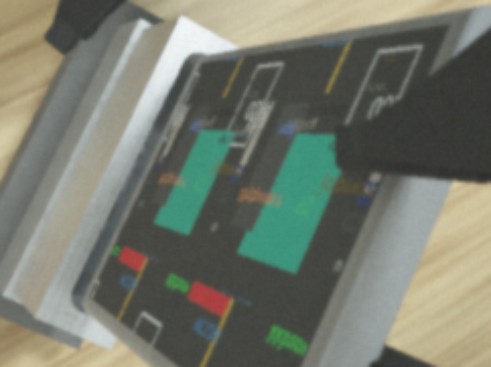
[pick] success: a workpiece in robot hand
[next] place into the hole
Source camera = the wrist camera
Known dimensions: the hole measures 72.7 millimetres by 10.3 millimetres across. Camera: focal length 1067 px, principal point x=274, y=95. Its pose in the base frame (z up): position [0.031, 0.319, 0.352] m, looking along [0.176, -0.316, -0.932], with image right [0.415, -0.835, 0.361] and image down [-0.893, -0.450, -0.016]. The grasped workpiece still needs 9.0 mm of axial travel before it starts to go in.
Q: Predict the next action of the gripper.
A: It's lined up and straight, so push it straight in.
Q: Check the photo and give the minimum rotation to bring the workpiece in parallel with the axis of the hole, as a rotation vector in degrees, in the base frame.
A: [0, 0, 0]
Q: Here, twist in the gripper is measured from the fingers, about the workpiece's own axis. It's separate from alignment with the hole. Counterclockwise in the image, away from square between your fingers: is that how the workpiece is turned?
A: No
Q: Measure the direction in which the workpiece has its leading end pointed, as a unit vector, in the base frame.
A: [0.00, 0.00, -1.00]
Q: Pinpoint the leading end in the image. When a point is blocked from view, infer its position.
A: x=154, y=183
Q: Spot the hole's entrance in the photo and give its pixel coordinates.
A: x=146, y=180
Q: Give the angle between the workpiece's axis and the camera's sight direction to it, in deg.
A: 15 degrees
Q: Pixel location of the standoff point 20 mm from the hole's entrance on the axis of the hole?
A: x=167, y=185
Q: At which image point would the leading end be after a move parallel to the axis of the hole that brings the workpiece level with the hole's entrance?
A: x=145, y=180
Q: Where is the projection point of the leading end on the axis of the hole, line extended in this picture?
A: x=155, y=182
